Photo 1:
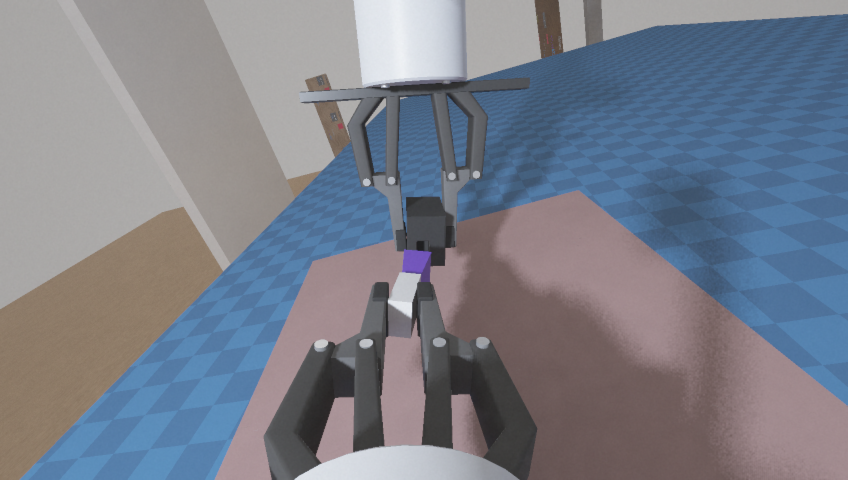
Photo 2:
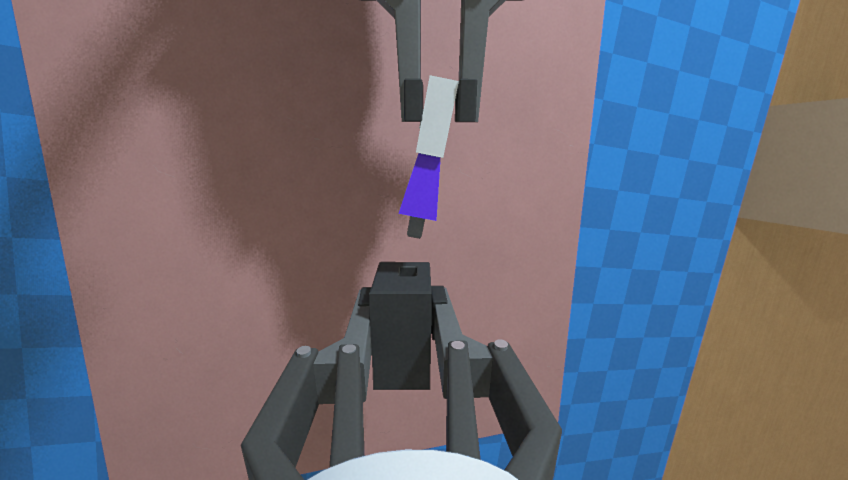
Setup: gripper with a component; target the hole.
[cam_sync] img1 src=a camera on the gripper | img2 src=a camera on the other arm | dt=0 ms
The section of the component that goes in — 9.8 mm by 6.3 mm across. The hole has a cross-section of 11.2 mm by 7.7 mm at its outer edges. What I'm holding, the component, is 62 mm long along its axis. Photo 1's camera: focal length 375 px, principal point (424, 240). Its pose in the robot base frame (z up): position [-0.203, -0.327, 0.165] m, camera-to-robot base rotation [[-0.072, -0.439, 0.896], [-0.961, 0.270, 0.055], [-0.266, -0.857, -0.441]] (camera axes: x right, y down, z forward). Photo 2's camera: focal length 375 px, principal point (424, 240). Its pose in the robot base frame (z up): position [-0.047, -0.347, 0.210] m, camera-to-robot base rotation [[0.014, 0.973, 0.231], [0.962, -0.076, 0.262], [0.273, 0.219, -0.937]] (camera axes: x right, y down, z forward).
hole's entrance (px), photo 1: (423, 249)
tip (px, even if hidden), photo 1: (419, 260)
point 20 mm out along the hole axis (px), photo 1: (424, 263)
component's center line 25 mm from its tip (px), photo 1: (412, 280)
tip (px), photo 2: (414, 234)
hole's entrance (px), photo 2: (407, 270)
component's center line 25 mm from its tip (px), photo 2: (425, 176)
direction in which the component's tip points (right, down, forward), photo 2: [-0.19, 0.93, 0.31]
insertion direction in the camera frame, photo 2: [-0.01, 0.95, 0.30]
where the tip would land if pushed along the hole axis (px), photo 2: (414, 271)
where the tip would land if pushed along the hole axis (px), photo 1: (418, 249)
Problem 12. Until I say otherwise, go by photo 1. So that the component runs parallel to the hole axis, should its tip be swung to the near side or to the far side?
near side
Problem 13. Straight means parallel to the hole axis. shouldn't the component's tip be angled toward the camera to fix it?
yes
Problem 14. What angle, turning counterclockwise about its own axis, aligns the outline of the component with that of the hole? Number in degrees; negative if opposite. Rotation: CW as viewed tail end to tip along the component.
2
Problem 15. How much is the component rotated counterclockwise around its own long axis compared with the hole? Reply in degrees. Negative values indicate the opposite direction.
-2
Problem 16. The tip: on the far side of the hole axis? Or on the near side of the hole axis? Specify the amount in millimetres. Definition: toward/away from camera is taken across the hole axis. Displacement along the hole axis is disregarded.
0 mm
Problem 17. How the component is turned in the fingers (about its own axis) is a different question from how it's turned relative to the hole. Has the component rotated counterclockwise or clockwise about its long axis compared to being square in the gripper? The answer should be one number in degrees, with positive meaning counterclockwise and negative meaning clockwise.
-1
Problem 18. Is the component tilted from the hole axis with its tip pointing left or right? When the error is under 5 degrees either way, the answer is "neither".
right
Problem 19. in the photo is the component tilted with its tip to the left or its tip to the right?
right
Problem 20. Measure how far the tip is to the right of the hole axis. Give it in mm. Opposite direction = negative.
-3
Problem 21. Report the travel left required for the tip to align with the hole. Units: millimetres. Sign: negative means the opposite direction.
-3
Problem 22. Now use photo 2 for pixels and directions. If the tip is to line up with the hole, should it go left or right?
left
